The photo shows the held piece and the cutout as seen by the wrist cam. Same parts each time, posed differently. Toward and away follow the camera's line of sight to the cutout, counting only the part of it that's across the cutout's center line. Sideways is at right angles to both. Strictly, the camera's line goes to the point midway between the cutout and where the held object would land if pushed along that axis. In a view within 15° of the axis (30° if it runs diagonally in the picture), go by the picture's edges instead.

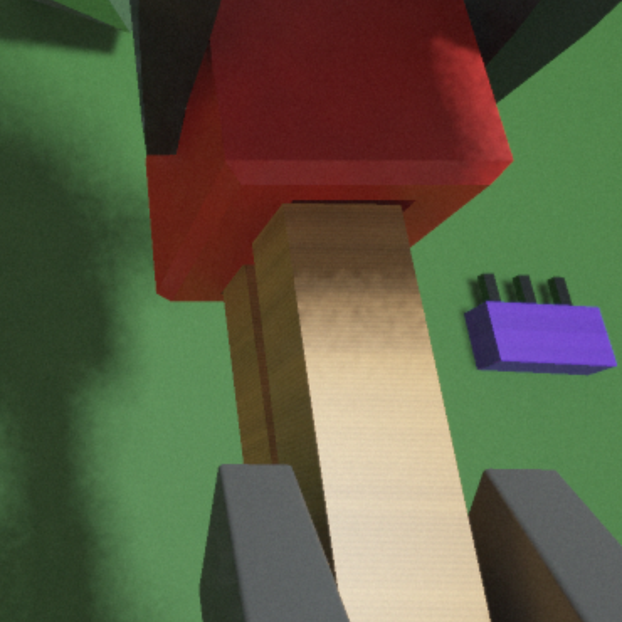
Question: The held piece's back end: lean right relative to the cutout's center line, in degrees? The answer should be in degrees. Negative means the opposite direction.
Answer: -1

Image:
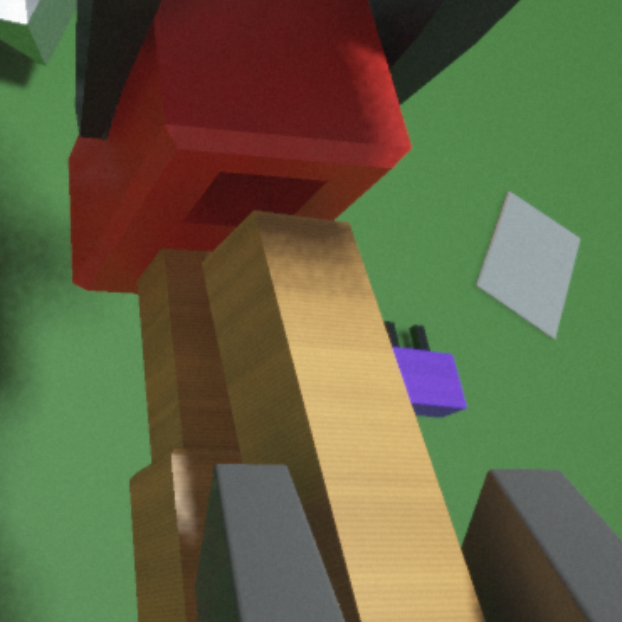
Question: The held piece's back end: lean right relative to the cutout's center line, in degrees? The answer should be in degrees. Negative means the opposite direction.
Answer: +4
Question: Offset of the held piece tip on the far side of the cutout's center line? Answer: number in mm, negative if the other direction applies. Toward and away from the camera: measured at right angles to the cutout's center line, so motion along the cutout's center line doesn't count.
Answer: +0.9

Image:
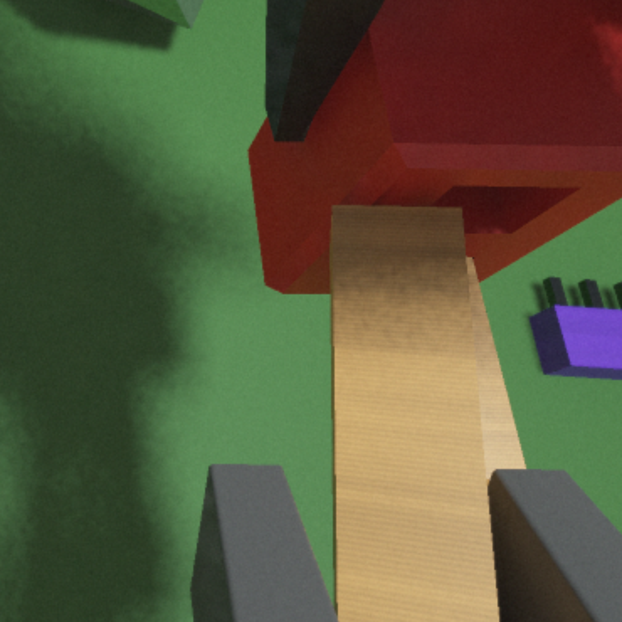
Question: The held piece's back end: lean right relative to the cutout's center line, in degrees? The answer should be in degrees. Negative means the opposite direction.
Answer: -8

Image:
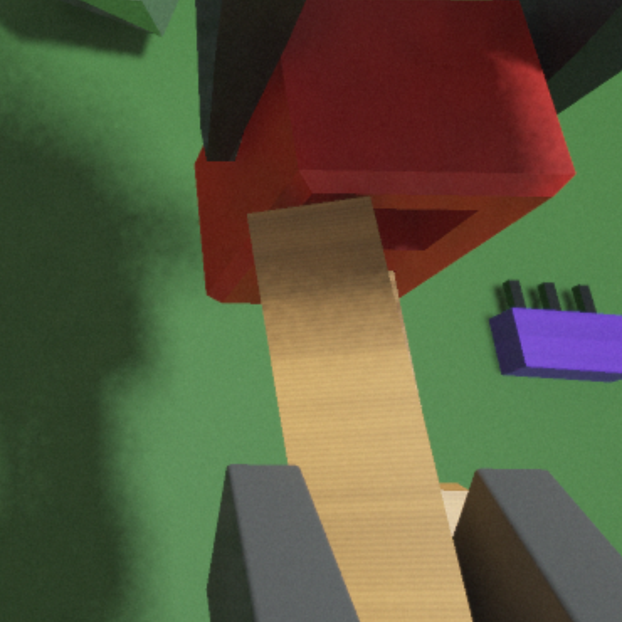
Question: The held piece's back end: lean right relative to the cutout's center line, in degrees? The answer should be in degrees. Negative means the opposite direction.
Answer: +2
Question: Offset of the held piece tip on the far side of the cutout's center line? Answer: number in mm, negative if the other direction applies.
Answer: -9.7

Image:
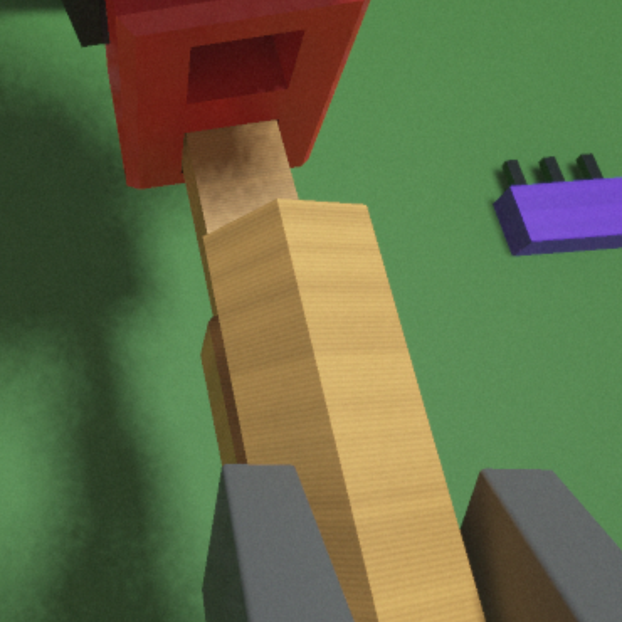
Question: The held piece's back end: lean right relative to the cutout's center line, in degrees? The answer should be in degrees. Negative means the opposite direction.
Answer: -1
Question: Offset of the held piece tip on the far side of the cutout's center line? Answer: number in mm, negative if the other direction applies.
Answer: -0.1

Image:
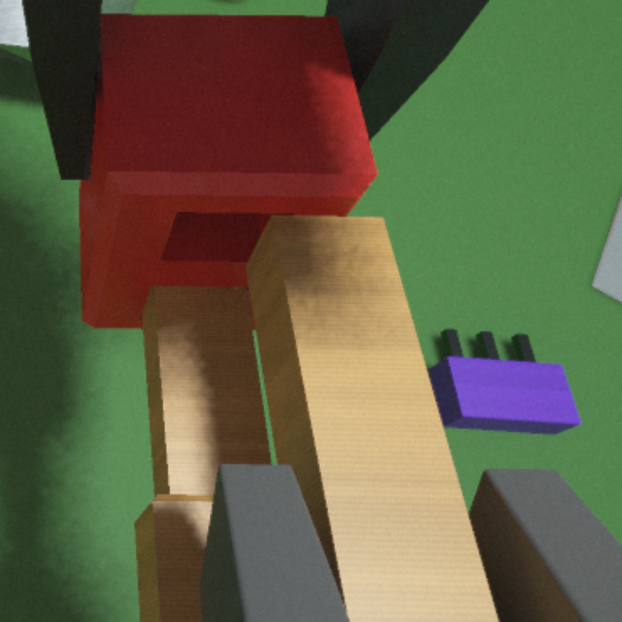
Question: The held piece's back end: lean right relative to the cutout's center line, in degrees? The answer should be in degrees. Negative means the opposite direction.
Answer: +1

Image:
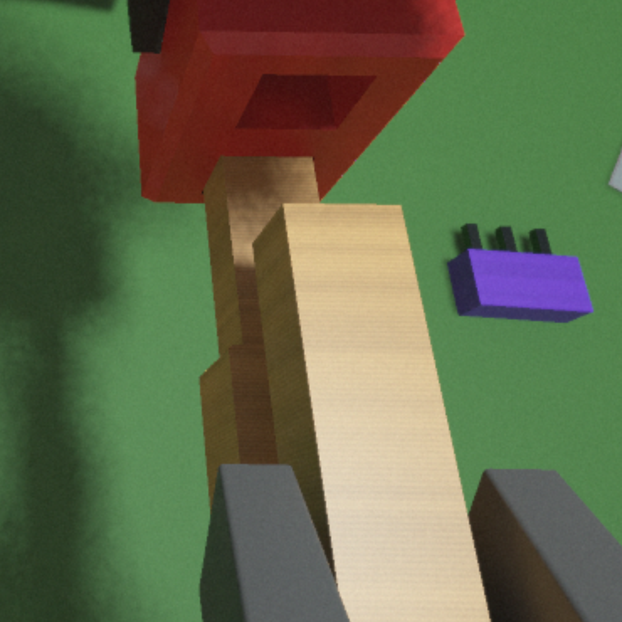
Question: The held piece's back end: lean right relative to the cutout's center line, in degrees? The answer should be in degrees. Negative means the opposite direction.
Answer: 0
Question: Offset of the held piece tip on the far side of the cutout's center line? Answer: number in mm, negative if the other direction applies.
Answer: 0.0
